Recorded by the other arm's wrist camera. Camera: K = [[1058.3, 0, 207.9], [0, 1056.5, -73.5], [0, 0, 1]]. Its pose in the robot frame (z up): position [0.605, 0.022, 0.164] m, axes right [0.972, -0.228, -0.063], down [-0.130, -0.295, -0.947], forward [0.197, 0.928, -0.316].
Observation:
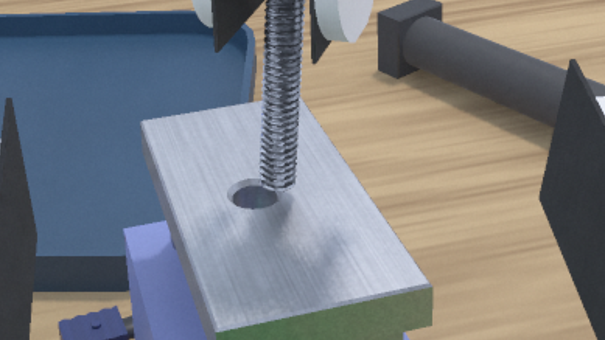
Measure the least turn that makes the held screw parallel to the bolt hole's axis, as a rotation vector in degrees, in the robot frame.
[-3, -4, 0]
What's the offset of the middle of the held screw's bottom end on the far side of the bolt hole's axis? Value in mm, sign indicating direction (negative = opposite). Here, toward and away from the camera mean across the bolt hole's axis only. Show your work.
Tip at [277, 181], bolt hole at [254, 193]
Gap along the axis ≈ 2.5 mm
Pushed straight in, it lands at [277, 196]
Its miss has a component of 3.6 px toward the camera
Scale that way ≈ 3.53 px/mm
Offset = 3.6 / 3.53 = 1.0 mm
Final answer: -1.0
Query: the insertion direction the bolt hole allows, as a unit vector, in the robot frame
[0.00, 0.00, -1.00]
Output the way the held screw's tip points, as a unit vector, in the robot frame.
[-0.07, 0.05, -1.00]
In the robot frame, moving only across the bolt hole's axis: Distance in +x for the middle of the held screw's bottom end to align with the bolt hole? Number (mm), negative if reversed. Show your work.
Move right ≈ -3.6 mm, along [0.97, -0.25, 0.00]
Move away from the camera ≈ 1.0 mm, along [0.25, 0.97, 0.00]
x: -3.6 × 0.97 + 1.0 × 0.25 = -3.2 mm
Final answer: -3.2
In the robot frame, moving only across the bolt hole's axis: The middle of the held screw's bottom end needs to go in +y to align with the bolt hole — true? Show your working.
Move right ≈ -3.6 mm, along [0.97, -0.25, 0.00]
Move away from the camera ≈ 1.0 mm, along [0.25, 0.97, 0.00]
y: -3.6 × -0.25 + 1.0 × 0.97 = 1.9 mm
Final answer: yes
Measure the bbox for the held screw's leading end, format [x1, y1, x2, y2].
[258, 171, 295, 192]
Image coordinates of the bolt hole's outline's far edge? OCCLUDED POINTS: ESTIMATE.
[254, 180]
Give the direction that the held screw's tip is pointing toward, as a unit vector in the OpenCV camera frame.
[-0.02, 0.94, 0.35]
